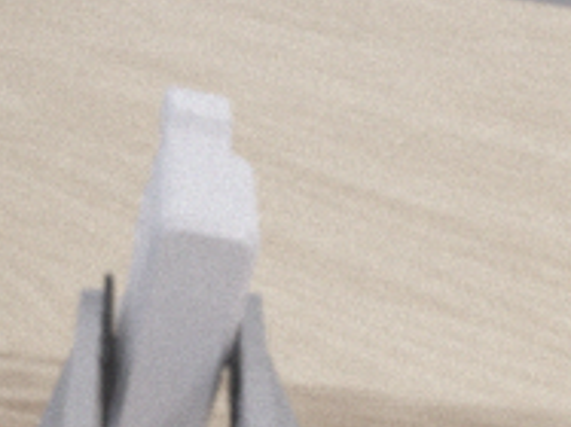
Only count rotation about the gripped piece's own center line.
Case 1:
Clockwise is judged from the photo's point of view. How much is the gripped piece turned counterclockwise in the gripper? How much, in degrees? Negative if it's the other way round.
-11
